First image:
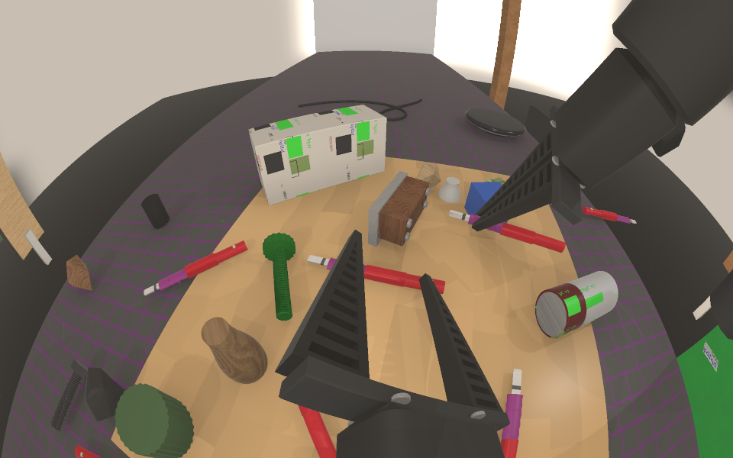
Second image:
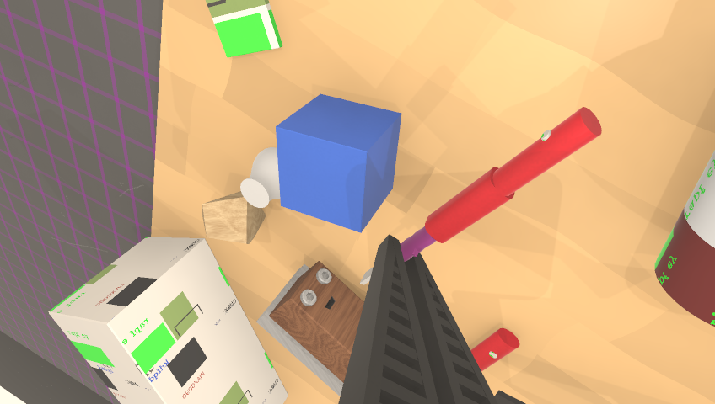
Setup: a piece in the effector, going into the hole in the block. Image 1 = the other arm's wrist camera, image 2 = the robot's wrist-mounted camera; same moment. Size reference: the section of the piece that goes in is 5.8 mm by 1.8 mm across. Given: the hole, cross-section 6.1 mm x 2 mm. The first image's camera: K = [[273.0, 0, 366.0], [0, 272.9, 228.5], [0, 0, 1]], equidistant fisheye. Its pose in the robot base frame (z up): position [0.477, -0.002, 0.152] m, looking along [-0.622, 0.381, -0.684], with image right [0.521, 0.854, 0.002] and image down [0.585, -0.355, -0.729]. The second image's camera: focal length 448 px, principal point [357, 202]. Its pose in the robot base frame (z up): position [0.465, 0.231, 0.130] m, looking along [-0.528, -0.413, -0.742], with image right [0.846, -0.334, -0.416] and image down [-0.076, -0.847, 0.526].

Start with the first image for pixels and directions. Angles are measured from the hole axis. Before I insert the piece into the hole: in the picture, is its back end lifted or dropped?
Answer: Lifted
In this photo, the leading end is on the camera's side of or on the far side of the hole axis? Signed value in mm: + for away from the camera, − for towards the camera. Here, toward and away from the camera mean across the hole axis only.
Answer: 0.6
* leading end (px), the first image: [449, 213]
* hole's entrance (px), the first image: [422, 202]
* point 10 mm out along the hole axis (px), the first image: [434, 206]
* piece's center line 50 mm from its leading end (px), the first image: [510, 230]
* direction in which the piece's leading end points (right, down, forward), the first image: [-0.89, -0.28, 0.35]
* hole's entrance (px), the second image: [330, 303]
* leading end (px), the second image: [363, 279]
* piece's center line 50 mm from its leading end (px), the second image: [452, 217]
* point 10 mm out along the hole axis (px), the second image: [343, 294]
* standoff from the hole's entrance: 22.9 mm
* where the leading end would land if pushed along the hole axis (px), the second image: [332, 301]
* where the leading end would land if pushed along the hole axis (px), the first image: [422, 204]
